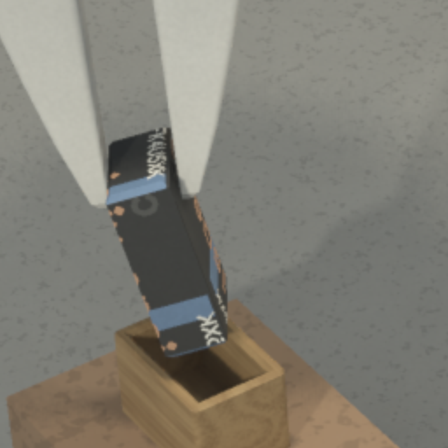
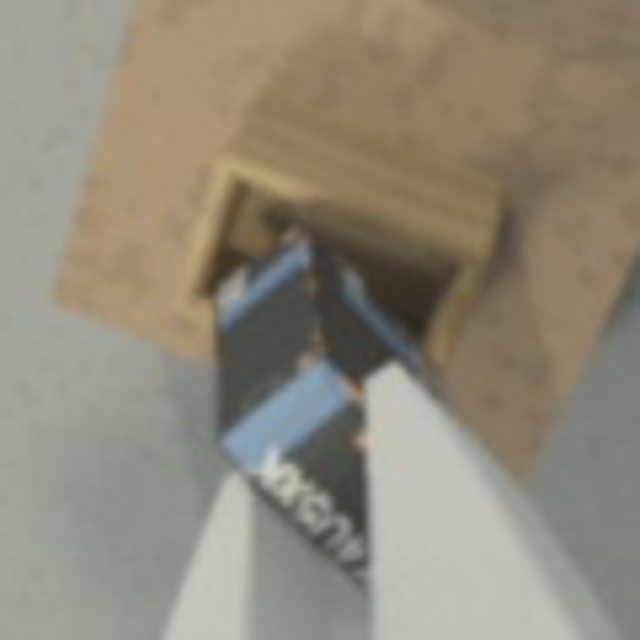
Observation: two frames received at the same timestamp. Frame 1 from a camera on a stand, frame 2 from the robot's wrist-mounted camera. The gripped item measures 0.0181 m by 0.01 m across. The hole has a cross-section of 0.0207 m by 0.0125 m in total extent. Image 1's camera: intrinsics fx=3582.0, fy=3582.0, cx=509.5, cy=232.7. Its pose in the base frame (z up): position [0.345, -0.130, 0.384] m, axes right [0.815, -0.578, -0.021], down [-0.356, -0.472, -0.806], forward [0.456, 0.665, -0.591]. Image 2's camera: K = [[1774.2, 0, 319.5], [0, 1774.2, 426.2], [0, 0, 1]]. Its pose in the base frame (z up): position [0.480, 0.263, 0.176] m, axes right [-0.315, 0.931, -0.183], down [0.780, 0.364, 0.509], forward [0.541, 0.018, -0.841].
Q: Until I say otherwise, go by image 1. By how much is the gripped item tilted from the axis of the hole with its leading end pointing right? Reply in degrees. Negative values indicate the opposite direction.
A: 13
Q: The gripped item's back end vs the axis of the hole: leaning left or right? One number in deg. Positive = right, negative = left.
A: -13
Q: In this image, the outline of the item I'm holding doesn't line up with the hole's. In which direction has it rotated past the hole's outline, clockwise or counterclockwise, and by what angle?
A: Clockwise, 30°.
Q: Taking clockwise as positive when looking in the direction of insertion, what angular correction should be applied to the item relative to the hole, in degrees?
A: -30°
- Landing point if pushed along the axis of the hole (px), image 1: x=200, y=343
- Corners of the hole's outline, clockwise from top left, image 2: x=236, y=182, x=460, y=270, x=410, y=385, x=196, y=301
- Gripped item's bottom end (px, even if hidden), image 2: x=327, y=325
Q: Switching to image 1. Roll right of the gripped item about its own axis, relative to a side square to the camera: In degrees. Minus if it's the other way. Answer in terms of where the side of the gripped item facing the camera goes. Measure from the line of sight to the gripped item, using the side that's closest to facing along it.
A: -11
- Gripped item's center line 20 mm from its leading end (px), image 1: x=158, y=216
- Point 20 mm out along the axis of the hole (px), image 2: x=279, y=399
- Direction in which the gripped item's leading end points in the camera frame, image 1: [0.26, 0.82, 0.51]
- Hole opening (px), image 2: x=325, y=286
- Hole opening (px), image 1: x=198, y=350
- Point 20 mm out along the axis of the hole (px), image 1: x=189, y=247
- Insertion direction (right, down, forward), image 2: [0.18, -0.51, 0.84]
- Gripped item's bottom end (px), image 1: x=198, y=321
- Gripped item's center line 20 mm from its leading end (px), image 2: x=343, y=428
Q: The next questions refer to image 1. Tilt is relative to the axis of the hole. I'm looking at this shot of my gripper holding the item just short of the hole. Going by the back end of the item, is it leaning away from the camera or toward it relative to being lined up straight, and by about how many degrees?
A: Away from the camera, 6°
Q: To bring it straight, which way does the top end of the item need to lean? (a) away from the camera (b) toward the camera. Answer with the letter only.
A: b
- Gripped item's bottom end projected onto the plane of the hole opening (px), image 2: x=336, y=303
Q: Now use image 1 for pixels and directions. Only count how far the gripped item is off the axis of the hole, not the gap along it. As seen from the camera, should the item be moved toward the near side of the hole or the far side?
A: near
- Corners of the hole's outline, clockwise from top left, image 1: x=130, y=333, x=198, y=304, x=267, y=368, x=198, y=399
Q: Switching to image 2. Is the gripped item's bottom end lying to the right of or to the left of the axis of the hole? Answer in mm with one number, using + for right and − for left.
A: 1
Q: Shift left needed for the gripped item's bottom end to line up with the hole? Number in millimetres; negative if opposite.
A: 1
